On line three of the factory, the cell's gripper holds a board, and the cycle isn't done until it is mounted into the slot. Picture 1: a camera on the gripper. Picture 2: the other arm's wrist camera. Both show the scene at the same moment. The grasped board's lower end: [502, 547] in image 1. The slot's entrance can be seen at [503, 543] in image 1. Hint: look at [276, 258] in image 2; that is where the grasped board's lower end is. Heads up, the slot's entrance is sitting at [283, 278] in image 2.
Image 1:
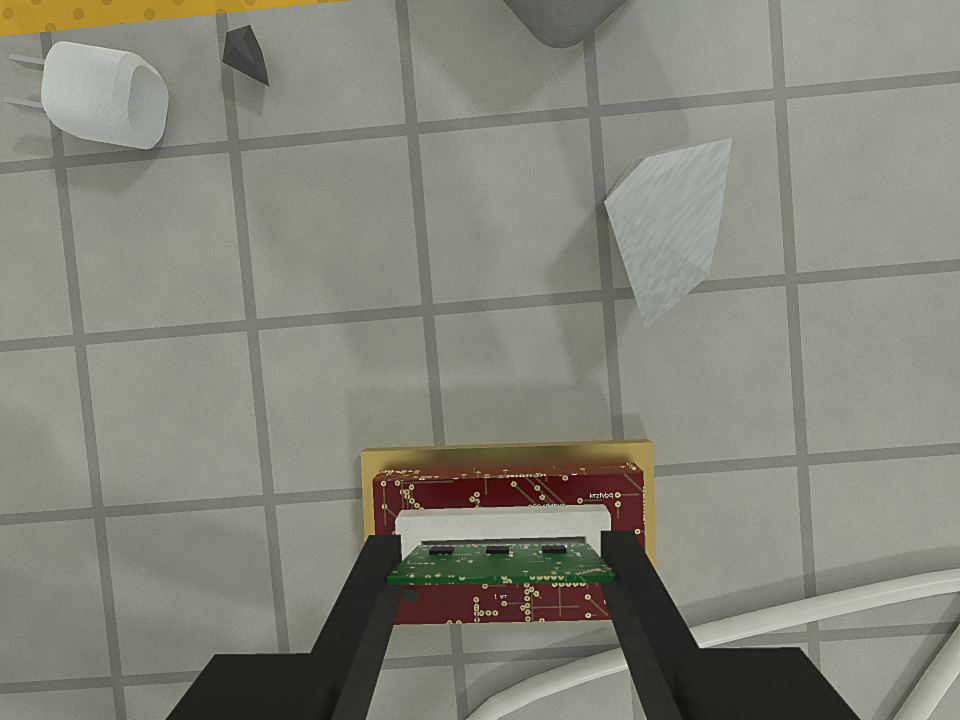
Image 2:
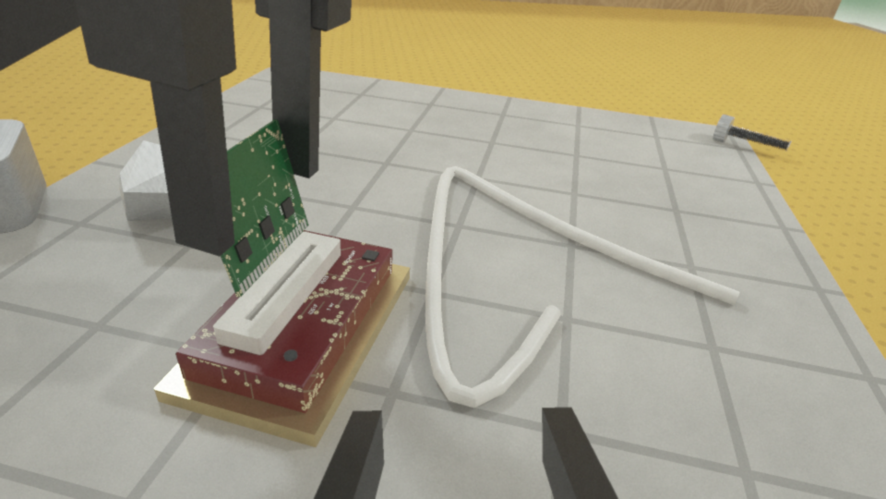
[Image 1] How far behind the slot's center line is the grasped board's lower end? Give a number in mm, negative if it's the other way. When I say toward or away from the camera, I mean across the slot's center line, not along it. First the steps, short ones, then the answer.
Image 1: leading end at [502, 547], slot at [503, 543]
Image 2: leading end at [276, 258], slot at [283, 278]
Let g be the gap along the axis, d the offset away from image 1's camera, and s the offset to the right in image 1
s ≈ -0.2 mm
In image 1 it looks 1.0 mm out along the axis: 0.34 g + 0.94 d = 1.0
In image 2 it looks 7.3 mm out along the axis: 0.8 g - 0.33 d + 0.5 s = 7.3
Solving: g = 8.4 mm, d = -2.0 mm
Final answer: -2.0
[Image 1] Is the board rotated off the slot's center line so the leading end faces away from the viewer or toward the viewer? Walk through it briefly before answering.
If it were straight, the board would be seen about 20° from end-on
It's seen about 8° from end-on
Its tail end leans 20 - 8 = 12° toward the viewer, so its leading end points away from the viewer
Final answer: away
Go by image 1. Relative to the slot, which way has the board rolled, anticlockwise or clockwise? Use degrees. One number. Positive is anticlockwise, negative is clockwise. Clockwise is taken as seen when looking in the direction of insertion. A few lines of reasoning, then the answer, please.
Across its leading end, its midline runs from [419, 548] to [586, 546]
Matched to the slot, that would run from [419, 549] to [586, 545]
So it's rolled about 1° clockwise
Final answer: -1
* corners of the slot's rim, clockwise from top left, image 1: [421, 541], [585, 536], [586, 545], [421, 550]
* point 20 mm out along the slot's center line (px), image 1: [503, 571]
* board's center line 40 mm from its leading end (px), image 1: [500, 577]
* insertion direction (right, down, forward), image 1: [0.03, -0.04, 1.00]
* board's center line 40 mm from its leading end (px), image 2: [239, 152]
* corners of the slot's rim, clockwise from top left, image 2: [310, 243], [316, 245], [251, 319], [244, 318]
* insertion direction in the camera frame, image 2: [-0.07, 0.83, 0.56]
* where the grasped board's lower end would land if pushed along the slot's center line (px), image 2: [278, 277]
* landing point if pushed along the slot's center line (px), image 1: [502, 536]
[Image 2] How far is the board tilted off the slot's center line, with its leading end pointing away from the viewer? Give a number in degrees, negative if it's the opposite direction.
-6
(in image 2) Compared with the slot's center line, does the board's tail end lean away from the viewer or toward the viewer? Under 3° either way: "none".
away
